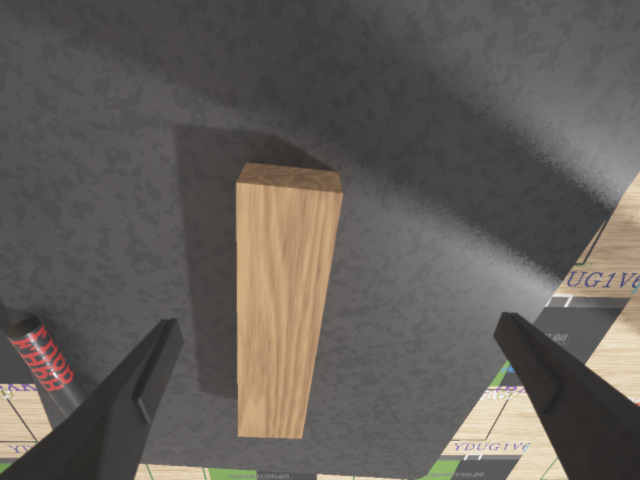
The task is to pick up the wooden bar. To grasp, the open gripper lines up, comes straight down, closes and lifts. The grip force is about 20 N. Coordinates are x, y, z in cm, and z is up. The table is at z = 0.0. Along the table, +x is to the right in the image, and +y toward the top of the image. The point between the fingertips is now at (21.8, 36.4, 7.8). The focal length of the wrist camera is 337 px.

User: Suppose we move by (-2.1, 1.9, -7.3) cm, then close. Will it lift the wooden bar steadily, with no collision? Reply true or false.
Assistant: true

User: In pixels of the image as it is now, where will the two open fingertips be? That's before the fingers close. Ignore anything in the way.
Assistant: (177, 184) and (389, 182)

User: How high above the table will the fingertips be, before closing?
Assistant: 0.4 cm

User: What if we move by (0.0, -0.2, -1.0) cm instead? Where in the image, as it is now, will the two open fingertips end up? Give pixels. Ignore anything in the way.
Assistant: (192, 313) and (481, 307)

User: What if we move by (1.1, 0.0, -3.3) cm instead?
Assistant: (234, 267) and (483, 264)
